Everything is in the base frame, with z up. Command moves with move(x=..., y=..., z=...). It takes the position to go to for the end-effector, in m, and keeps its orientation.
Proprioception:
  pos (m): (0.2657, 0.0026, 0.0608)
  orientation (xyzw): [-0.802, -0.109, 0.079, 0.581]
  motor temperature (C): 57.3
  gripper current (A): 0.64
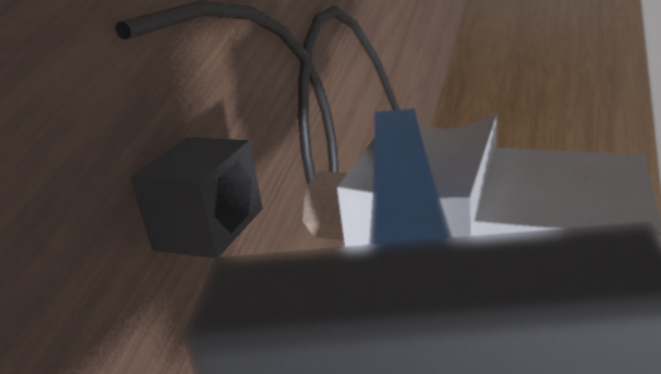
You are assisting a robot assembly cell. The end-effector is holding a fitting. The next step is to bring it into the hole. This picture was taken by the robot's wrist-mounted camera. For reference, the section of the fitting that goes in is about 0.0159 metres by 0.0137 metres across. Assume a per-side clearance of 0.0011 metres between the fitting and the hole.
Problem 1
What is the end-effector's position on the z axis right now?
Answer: 0.0608 m

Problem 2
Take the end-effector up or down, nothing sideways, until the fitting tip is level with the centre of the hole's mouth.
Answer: move(x=0.2657, y=0.0026, z=0.0388)
